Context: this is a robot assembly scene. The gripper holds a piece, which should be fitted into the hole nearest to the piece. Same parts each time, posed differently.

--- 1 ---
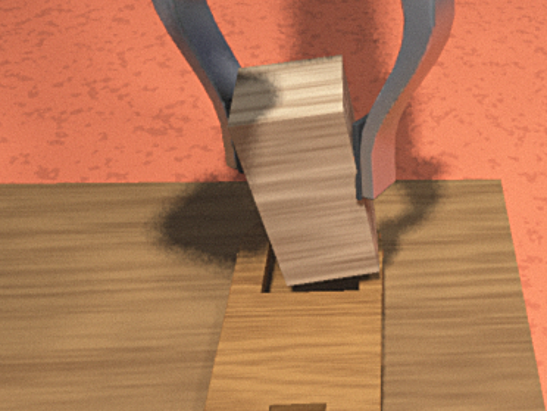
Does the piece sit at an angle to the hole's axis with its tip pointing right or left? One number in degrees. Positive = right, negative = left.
7
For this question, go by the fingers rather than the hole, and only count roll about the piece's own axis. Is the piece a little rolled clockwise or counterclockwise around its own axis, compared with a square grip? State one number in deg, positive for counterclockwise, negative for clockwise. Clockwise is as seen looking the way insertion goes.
30
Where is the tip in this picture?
[333, 246]
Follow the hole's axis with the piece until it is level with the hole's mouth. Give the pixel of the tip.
[334, 257]

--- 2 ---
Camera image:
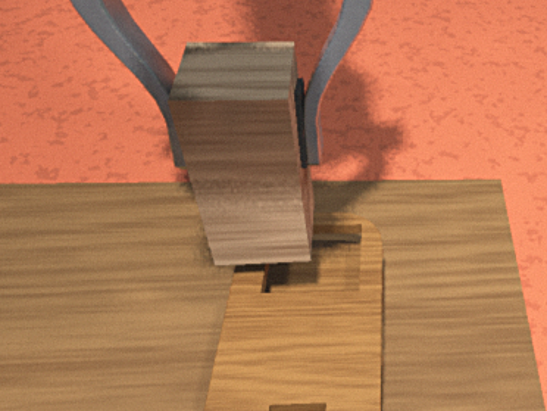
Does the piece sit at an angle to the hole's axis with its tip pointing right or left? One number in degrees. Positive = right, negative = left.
0
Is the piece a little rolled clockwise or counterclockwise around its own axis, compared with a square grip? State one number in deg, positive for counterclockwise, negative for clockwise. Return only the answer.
0
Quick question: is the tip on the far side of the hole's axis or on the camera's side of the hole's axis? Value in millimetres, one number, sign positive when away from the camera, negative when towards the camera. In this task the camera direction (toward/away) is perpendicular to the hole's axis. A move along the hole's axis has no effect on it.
9.2
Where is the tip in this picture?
[267, 230]
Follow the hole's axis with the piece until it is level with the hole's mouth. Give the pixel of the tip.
[270, 247]

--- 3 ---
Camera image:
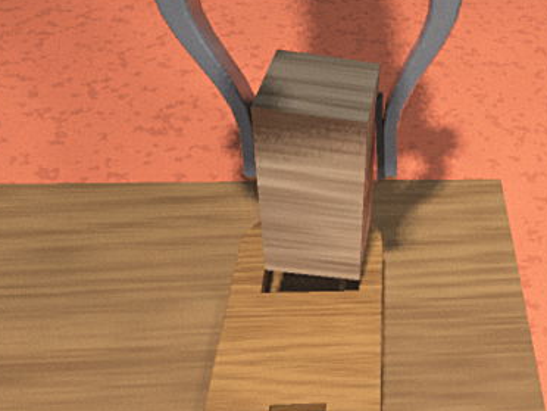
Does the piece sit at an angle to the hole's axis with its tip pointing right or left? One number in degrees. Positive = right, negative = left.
-5
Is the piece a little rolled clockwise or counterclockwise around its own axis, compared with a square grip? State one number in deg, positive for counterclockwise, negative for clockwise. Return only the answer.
-6
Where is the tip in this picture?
[320, 242]
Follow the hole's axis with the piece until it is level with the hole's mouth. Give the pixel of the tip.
[322, 256]

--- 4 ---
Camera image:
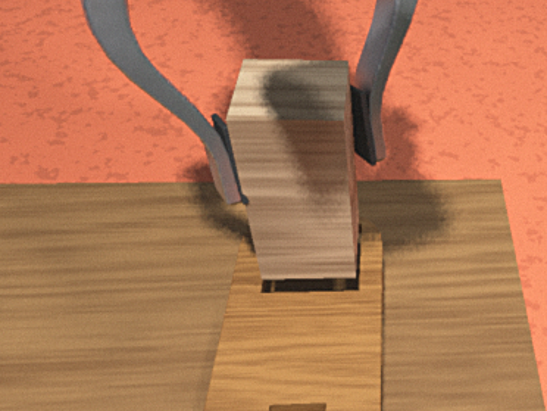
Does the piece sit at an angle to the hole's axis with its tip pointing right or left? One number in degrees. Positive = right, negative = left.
0
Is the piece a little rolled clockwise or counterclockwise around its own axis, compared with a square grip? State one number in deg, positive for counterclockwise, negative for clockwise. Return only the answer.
-27
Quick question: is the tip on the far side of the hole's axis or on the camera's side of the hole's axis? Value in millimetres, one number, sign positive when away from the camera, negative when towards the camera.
0.9
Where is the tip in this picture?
[312, 245]
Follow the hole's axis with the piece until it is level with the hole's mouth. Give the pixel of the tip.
[314, 255]

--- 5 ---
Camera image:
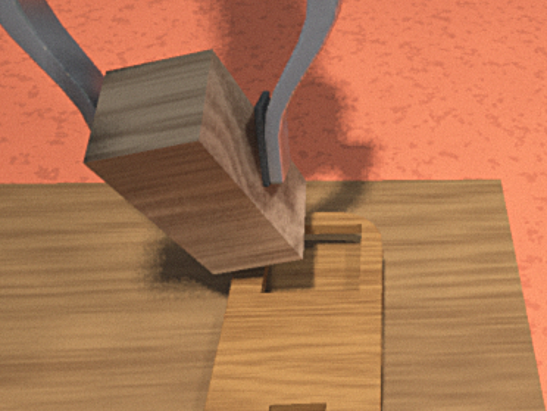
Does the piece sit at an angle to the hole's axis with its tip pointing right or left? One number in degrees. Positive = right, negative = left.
18
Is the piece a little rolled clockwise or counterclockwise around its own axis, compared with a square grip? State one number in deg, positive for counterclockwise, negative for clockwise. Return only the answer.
2
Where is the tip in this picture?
[261, 226]
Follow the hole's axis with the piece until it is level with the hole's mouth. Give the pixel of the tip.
[267, 256]

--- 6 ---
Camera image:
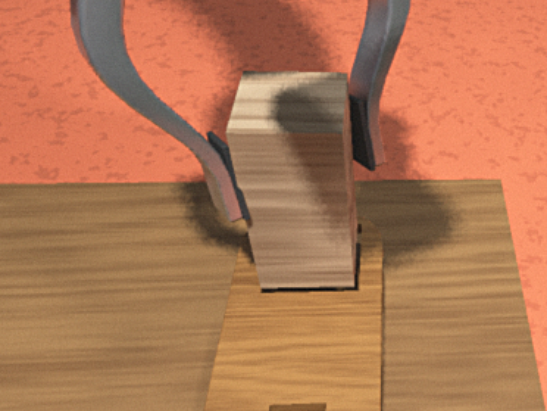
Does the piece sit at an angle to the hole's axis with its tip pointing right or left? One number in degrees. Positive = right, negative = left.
0
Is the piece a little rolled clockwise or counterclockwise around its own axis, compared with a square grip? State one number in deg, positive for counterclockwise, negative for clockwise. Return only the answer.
-32
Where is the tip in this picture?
[311, 253]
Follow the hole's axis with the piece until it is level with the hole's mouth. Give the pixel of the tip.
[311, 256]

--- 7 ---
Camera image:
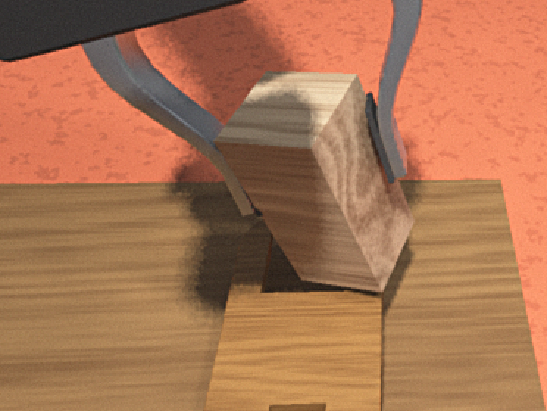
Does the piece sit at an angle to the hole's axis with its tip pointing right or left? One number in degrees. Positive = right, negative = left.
16
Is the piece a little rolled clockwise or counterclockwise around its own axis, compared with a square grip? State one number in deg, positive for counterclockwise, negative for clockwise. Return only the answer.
-26
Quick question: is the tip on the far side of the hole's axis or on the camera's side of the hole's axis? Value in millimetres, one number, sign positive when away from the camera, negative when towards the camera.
-6.0
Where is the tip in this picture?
[359, 250]
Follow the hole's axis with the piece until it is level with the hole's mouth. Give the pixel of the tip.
[359, 262]

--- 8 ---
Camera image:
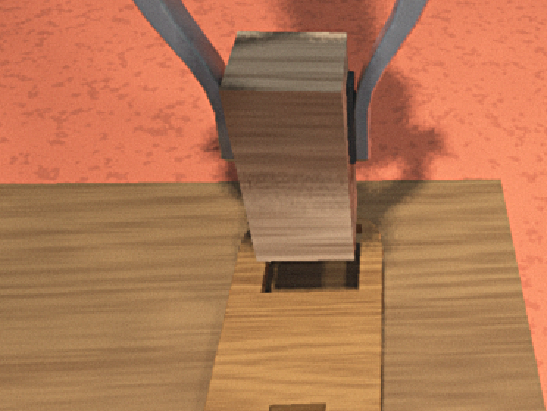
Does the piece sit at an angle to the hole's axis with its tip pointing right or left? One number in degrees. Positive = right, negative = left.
0
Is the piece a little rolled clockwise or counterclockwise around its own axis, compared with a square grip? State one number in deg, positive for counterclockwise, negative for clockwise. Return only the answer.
0
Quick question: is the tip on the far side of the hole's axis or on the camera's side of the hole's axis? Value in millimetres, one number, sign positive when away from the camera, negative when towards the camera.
0.0
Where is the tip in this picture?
[309, 227]
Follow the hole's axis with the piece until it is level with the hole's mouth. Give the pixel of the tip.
[314, 256]
